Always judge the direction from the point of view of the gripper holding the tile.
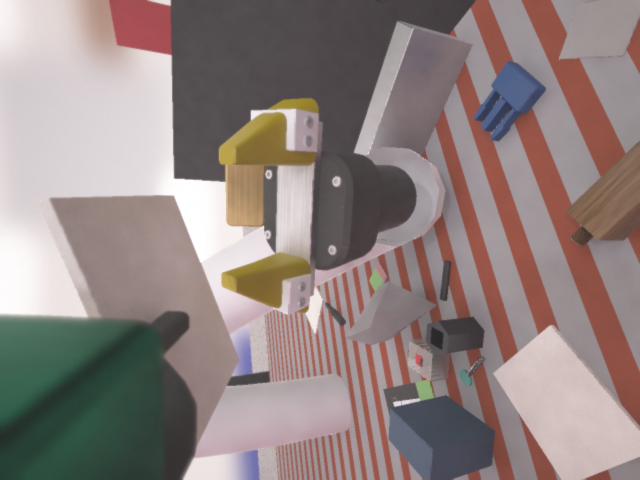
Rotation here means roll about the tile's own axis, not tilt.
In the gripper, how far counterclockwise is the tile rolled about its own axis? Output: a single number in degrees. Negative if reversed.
22
